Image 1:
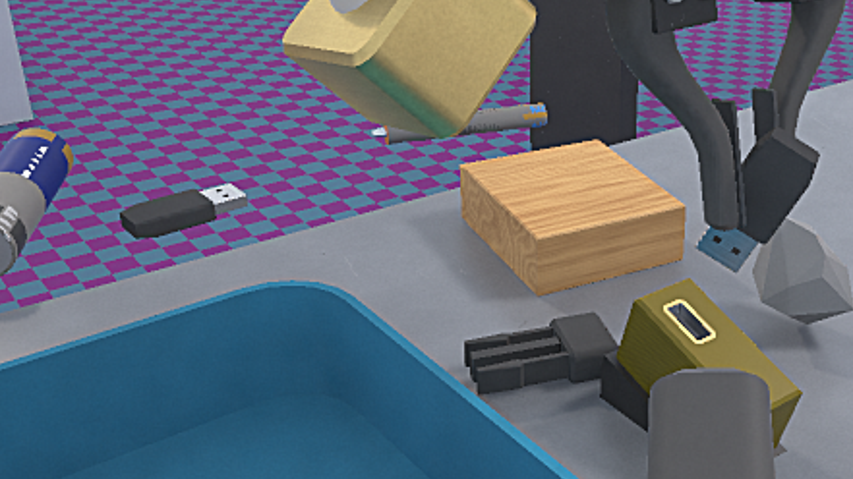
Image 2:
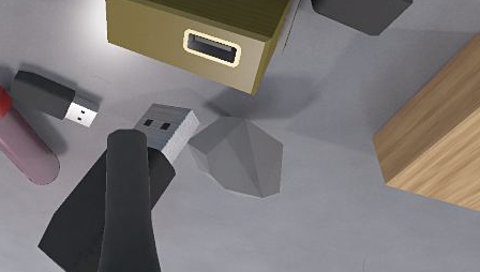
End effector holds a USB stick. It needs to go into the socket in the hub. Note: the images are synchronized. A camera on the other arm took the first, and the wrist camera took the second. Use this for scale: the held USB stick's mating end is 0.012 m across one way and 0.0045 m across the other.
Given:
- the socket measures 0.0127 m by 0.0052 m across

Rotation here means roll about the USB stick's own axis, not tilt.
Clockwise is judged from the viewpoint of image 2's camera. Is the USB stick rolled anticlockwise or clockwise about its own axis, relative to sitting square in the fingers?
anticlockwise

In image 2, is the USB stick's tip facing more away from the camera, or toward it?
away
